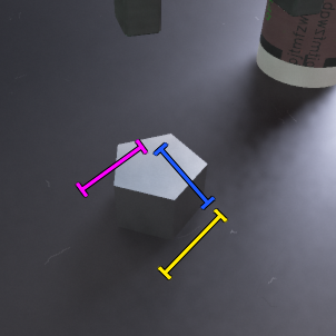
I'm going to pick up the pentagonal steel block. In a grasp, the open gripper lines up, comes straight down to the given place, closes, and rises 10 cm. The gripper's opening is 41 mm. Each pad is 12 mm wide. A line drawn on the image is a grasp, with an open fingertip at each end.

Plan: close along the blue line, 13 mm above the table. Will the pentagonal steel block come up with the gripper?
Yes.
